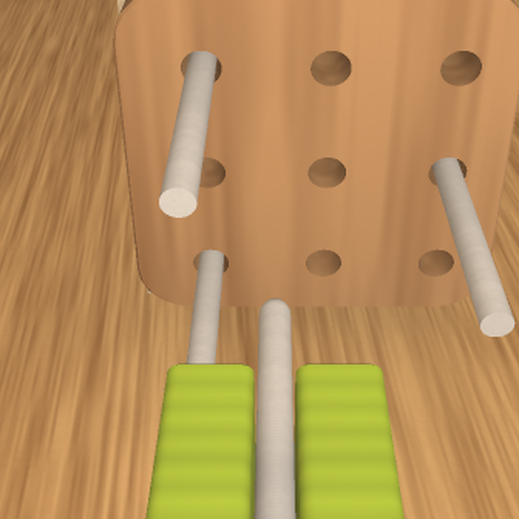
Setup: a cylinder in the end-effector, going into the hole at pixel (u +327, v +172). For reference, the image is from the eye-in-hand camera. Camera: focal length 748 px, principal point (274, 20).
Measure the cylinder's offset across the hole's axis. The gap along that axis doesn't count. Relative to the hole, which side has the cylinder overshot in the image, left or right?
Left
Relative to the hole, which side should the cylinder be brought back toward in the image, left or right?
Right
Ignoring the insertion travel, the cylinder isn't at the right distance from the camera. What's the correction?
Bring it closer to the camera.
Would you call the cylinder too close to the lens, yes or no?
No
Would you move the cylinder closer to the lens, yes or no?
Yes
